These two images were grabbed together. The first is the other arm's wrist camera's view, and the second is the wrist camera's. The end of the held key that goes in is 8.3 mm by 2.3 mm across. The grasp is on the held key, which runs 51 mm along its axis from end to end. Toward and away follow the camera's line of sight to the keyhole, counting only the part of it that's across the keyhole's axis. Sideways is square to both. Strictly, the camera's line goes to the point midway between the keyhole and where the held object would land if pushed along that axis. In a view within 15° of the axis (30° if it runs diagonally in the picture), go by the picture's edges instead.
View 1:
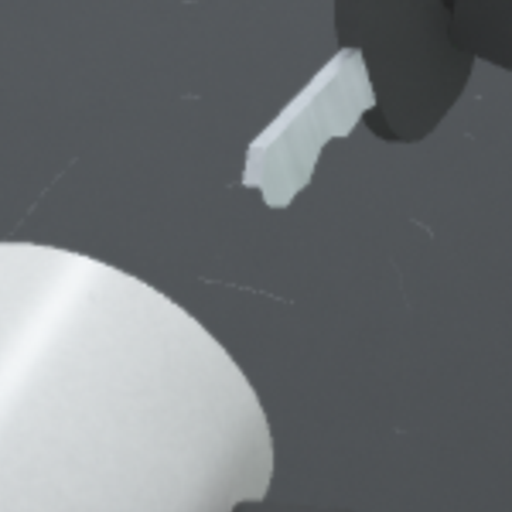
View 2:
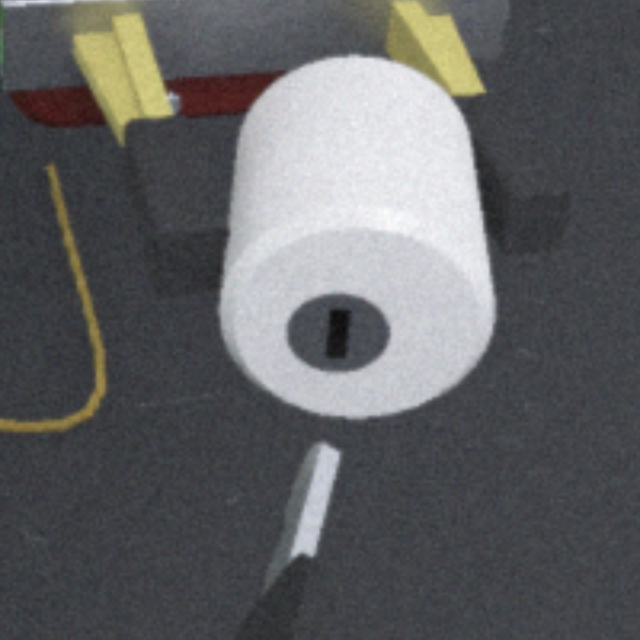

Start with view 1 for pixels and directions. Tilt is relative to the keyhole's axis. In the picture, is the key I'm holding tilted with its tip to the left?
Yes
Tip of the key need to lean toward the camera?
Yes
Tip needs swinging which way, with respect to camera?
Toward the camera.
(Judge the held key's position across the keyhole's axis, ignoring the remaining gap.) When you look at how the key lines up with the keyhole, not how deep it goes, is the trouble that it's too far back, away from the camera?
No
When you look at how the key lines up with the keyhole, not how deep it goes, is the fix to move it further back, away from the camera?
Yes
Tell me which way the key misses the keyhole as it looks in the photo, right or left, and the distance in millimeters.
Right, 0.7 millimeters
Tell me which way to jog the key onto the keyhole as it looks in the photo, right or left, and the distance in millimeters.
Left, 0.7 millimeters
